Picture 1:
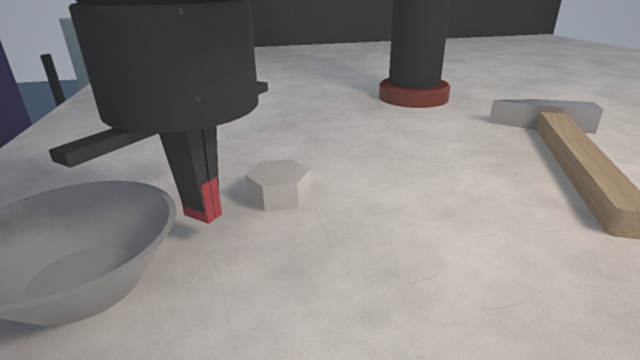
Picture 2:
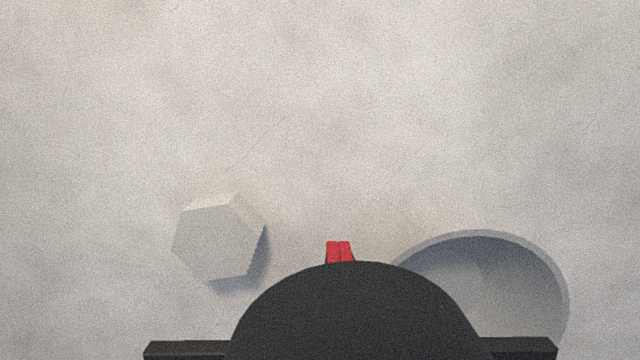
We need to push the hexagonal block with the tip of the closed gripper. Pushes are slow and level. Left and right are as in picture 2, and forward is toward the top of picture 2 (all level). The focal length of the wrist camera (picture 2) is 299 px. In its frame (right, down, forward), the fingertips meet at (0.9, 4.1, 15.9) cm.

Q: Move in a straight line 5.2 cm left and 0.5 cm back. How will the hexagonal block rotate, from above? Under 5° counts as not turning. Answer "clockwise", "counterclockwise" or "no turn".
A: clockwise
